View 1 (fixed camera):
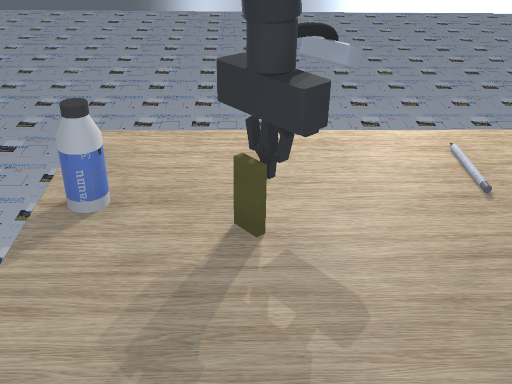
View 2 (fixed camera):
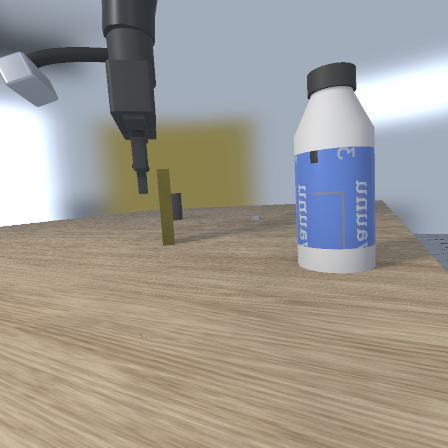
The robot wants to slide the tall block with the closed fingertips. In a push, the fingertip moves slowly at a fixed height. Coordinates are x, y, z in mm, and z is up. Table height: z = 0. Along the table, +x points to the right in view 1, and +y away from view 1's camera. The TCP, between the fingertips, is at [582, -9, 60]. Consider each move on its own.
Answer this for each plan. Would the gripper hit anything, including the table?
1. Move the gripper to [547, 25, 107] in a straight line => No
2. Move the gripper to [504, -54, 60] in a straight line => Yes
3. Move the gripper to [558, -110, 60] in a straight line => Yes
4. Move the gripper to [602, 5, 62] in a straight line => No
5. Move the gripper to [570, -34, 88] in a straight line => Yes
